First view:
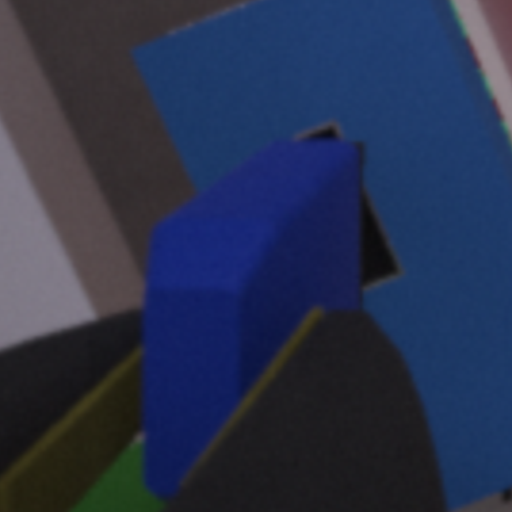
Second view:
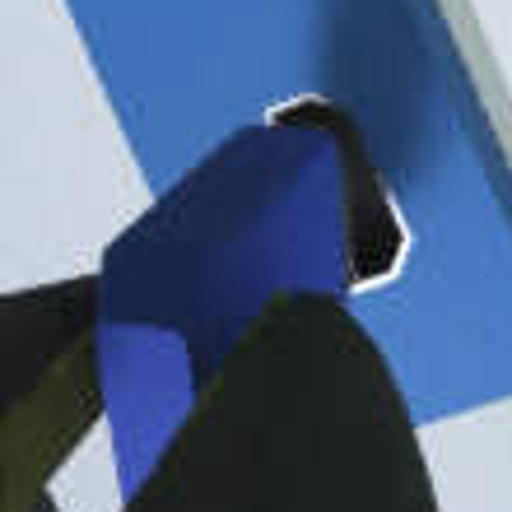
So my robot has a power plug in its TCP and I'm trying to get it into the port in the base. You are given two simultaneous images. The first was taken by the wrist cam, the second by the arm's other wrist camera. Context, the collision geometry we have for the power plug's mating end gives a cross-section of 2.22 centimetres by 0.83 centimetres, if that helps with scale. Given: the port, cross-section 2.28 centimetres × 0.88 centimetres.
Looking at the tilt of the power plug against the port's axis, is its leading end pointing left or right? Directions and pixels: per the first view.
Left
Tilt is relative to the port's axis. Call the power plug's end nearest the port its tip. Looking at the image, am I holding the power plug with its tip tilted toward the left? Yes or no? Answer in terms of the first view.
Yes
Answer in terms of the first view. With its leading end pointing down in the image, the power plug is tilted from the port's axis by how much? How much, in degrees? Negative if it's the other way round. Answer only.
1
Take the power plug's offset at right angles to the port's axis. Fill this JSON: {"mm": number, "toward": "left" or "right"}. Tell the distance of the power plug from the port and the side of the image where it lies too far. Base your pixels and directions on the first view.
{"mm": 1, "toward": "right"}
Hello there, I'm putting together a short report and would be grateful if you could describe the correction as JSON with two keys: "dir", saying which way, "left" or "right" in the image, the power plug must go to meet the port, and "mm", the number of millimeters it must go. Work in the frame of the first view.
{"dir": "left", "mm": 1}
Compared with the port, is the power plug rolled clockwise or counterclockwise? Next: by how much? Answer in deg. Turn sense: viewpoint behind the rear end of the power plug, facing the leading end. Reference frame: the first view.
24 degrees clockwise
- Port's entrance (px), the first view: (337, 211)
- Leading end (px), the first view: (331, 223)
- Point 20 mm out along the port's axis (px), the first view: (290, 262)
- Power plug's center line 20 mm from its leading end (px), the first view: (287, 276)
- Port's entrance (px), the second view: (343, 189)
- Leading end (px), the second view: (317, 216)
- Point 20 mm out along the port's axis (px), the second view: (299, 250)
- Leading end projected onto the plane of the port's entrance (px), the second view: (333, 195)
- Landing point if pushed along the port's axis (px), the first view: (346, 206)
